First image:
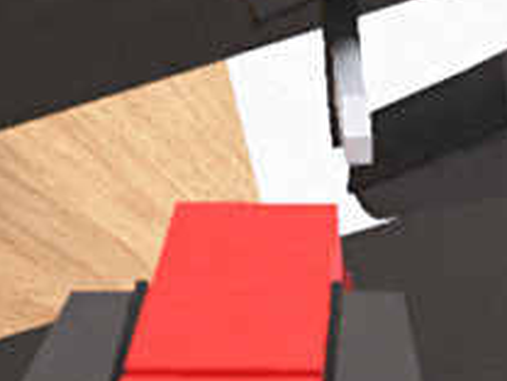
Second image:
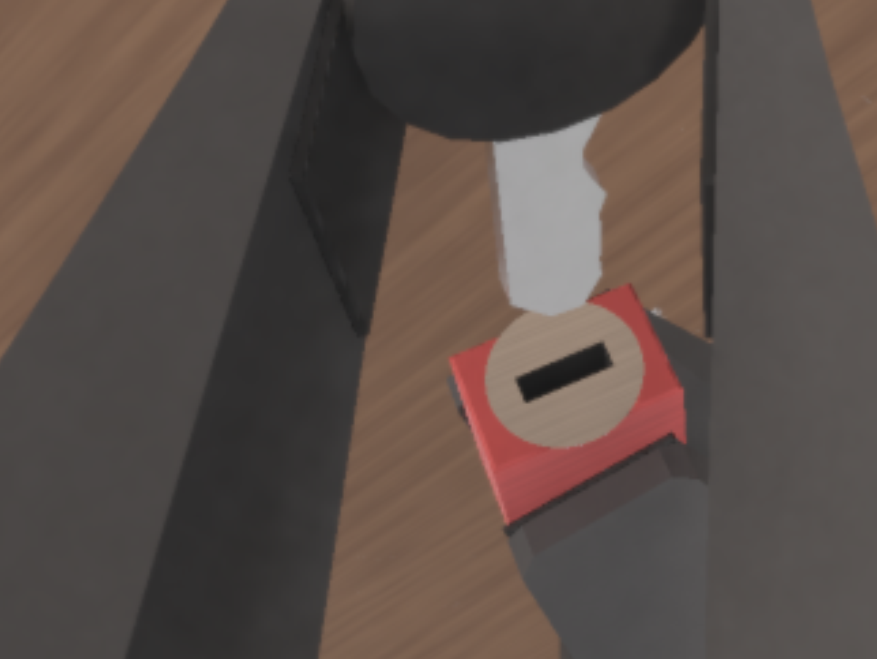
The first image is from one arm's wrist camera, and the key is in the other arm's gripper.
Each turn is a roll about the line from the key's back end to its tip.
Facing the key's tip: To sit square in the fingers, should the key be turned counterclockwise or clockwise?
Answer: counterclockwise
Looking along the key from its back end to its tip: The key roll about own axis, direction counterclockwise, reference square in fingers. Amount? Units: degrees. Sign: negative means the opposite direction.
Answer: 25
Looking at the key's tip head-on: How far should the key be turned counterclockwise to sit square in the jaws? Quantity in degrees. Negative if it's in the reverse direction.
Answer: 25
